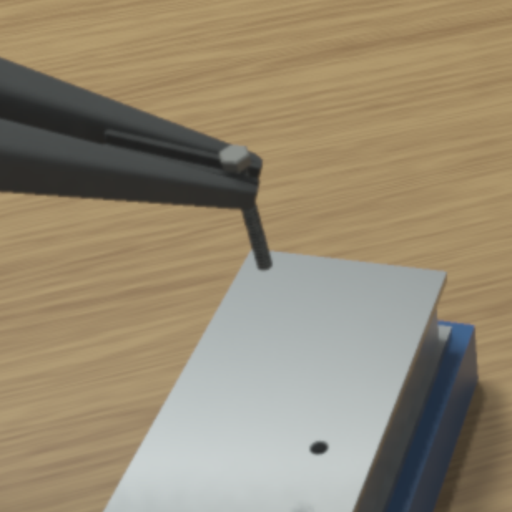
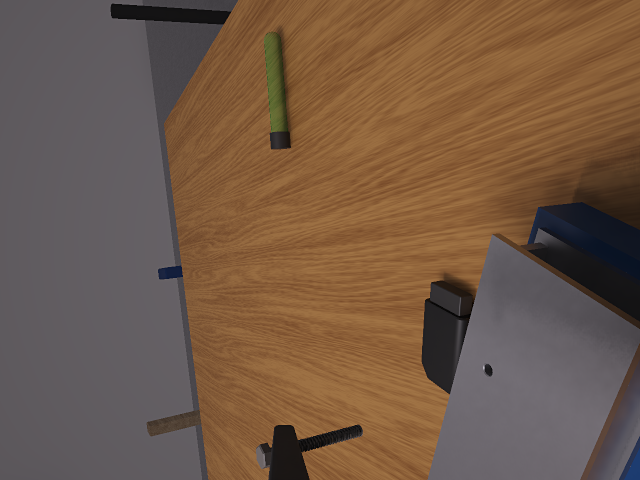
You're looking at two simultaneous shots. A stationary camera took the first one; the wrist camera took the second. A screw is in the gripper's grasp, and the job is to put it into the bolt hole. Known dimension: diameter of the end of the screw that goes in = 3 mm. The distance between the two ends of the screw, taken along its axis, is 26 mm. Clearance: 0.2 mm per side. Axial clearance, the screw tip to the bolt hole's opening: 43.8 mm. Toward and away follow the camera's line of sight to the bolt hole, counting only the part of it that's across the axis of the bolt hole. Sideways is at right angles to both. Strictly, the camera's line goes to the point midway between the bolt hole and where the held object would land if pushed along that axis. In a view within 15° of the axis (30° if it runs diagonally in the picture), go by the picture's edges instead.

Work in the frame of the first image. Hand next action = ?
Tilt the screw's rear end 3 degrees to the right and 3 degrees away from the viewer, pivoting on its tip. Move the screw 3.7 mm to the right and 5.0 mm toward the viewer. Then slide it straight in.
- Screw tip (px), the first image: (265, 266)
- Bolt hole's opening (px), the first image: (319, 447)
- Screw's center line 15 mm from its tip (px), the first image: (247, 203)
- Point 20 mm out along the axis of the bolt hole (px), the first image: (306, 375)
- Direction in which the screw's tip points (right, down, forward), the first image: [0.05, 0.73, 0.69]
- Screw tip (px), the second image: (360, 430)
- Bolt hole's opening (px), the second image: (487, 370)
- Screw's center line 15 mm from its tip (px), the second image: (305, 445)
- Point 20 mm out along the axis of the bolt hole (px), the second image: (429, 385)
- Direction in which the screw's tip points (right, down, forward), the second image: [0.88, -0.07, 0.47]
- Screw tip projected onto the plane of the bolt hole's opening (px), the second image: (498, 390)
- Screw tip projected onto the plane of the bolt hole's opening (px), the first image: (296, 433)
